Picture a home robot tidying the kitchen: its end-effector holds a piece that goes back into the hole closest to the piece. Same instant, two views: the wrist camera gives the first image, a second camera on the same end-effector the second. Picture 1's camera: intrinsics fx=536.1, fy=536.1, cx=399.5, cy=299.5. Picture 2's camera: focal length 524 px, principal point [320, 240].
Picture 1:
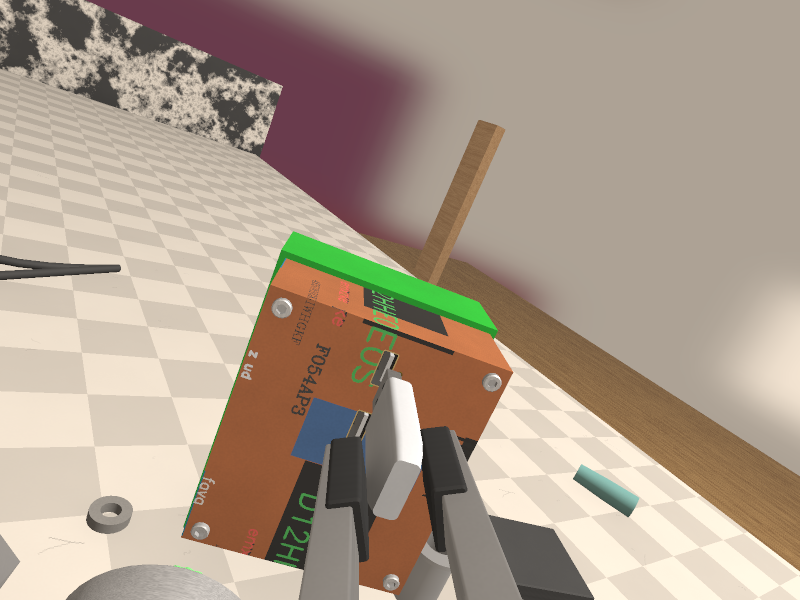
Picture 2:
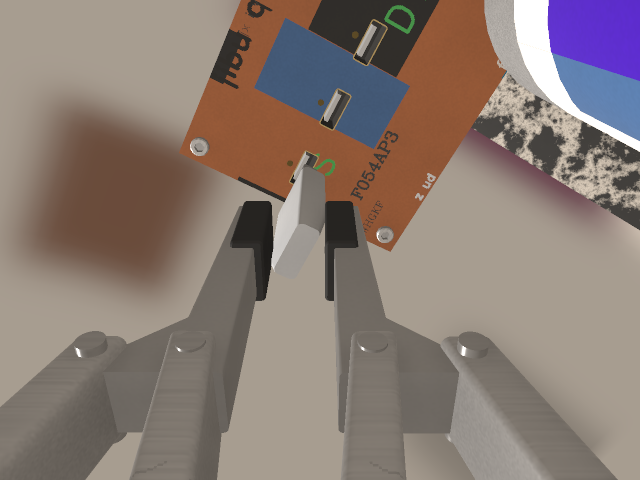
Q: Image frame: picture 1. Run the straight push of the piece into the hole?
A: Yes. It's lined up and straight, so push it straight in.

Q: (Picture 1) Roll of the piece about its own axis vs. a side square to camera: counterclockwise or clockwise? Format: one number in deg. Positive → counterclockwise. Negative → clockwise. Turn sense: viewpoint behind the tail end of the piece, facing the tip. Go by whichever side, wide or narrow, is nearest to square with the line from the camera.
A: -27

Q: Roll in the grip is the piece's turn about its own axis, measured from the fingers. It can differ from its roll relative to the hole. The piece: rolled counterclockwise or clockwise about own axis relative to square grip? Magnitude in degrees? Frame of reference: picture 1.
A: clockwise, 27°
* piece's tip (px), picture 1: [386, 387]
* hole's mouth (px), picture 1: [384, 369]
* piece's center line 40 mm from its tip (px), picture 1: [394, 469]
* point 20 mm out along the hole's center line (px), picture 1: [387, 399]
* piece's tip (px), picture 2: [302, 182]
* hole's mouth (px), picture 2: [303, 169]
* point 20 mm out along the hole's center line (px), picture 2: [302, 191]
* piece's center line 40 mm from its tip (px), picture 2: [297, 238]
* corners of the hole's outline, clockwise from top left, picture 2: [305, 151], [318, 157], [302, 187], [289, 181]
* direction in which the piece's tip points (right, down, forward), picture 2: [0.00, -0.45, 0.89]
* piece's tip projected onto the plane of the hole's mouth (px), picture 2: [303, 169]
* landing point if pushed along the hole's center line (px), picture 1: [384, 369]
